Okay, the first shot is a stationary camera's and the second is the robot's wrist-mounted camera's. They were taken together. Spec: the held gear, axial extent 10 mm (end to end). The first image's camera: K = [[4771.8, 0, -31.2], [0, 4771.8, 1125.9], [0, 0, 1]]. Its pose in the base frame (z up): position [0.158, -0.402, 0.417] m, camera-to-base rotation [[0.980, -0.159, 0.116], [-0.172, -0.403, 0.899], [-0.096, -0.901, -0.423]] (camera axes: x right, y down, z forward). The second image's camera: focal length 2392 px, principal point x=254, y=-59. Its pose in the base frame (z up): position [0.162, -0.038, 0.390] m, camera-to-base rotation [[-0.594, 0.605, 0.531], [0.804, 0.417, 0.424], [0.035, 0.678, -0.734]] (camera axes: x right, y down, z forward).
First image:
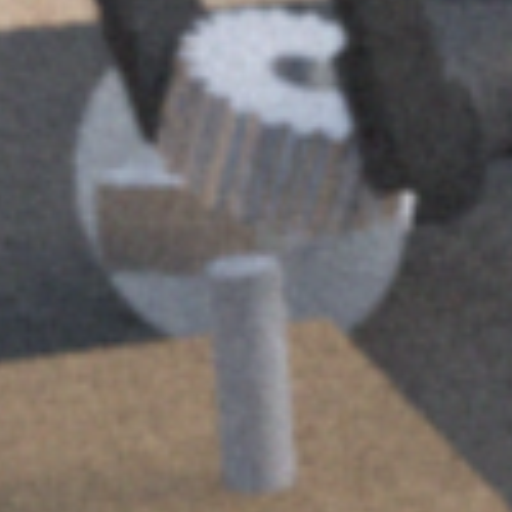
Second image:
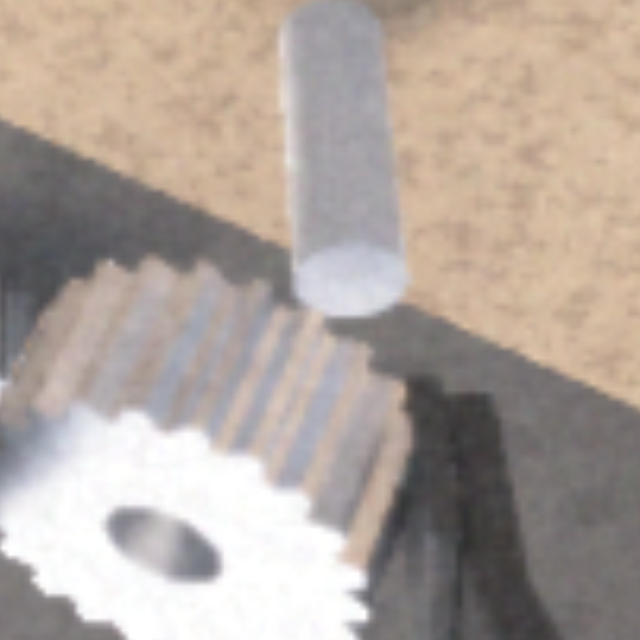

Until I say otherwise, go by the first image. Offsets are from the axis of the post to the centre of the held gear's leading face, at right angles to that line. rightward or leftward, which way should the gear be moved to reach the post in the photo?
leftward
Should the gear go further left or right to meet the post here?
left
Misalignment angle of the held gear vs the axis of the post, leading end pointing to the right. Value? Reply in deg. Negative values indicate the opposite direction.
-17
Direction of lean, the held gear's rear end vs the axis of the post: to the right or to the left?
right
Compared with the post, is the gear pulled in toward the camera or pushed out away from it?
Pulled in
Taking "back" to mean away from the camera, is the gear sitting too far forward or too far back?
too far forward
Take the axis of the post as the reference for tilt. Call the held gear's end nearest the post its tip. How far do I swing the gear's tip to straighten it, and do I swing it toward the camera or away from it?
15°, toward the camera
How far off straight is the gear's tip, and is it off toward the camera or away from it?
15°, away from the camera
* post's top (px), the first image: x=242, y=265
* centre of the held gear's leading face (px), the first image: x=280, y=172
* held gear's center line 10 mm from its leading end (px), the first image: x=305, y=77
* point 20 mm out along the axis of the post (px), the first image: x=227, y=57
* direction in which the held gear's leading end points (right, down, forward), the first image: [-0.19, 0.75, 0.63]
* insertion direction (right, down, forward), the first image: [0.10, 0.90, 0.42]
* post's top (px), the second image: x=350, y=281
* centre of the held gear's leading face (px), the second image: x=230, y=398
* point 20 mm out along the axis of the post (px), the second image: x=373, y=560
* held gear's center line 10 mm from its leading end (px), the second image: x=166, y=538
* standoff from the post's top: 1.05 cm
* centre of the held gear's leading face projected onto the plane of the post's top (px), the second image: x=226, y=258
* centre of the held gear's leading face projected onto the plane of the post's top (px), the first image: x=287, y=281
